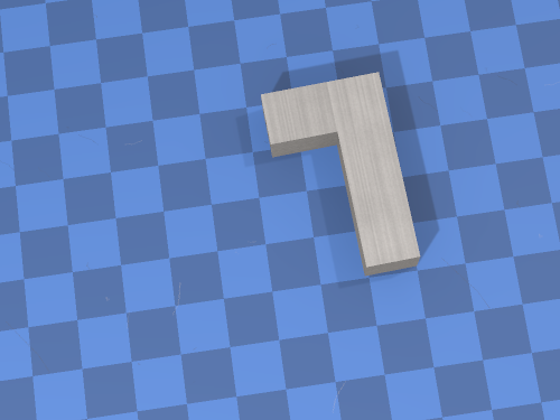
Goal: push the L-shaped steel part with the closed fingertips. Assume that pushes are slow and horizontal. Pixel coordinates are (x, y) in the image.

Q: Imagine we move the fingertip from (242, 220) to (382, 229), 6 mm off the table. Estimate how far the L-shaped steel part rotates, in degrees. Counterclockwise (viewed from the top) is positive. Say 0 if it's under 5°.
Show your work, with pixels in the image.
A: In the image, it goes mostly right.
The center of mass is at (352, 159).
The push's line passes below the center of mass.
Pushing right, below the center of mass, turns it counterclockwise.
Answer: 18
